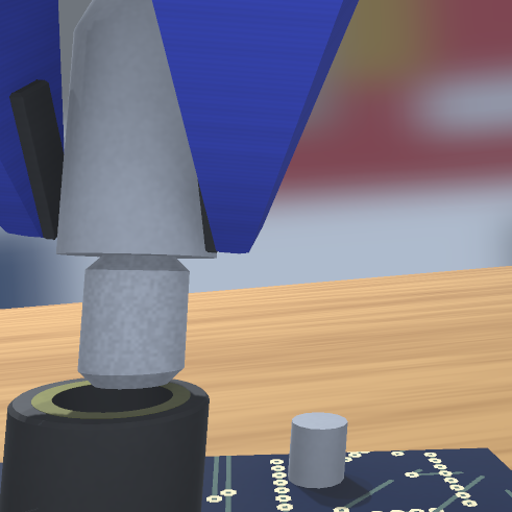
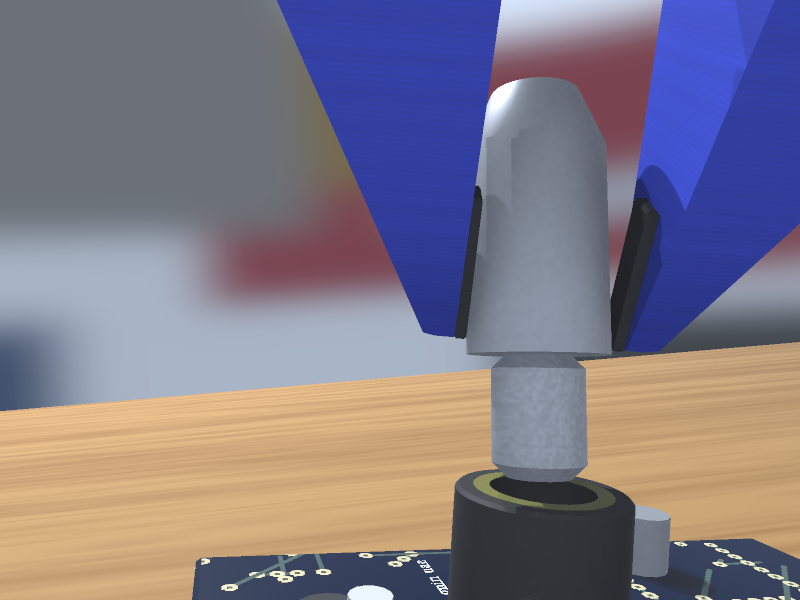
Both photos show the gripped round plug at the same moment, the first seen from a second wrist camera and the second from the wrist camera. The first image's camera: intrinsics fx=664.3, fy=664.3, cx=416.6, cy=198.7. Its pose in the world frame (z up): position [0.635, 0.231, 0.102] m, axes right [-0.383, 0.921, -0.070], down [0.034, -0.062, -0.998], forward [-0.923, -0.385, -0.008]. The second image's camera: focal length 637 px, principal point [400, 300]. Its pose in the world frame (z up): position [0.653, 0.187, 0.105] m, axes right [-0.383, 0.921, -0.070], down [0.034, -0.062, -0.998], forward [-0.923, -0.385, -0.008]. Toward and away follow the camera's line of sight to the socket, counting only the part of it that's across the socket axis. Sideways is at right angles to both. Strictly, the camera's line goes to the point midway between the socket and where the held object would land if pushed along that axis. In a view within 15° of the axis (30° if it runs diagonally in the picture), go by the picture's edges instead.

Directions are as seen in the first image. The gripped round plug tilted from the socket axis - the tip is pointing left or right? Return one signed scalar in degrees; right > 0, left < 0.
1
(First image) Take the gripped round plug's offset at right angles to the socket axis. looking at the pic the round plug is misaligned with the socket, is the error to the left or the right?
to the right
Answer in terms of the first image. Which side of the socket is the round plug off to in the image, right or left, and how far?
Right, 2 mm
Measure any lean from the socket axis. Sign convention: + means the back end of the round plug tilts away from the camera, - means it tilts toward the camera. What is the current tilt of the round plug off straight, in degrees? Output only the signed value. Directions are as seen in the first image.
+6
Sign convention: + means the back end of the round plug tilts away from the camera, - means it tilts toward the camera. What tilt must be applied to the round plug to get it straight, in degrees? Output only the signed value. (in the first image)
-6
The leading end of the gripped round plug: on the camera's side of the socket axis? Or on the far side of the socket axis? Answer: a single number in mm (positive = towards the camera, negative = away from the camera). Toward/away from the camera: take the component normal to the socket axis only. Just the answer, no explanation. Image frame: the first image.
-3
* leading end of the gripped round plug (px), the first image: [131, 383]
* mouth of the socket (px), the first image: [114, 396]
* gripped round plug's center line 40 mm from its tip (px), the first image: [154, 34]
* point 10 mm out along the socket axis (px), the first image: [122, 301]
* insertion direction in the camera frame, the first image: [-0.07, 1.00, -0.03]
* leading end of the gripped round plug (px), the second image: [538, 476]
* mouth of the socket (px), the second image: [542, 489]
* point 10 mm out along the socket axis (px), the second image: [548, 397]
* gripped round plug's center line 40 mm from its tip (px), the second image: [534, 141]
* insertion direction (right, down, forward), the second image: [-0.07, 1.00, -0.03]
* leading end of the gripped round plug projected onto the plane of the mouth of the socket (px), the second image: [538, 481]
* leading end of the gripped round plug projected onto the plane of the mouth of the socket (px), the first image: [131, 388]
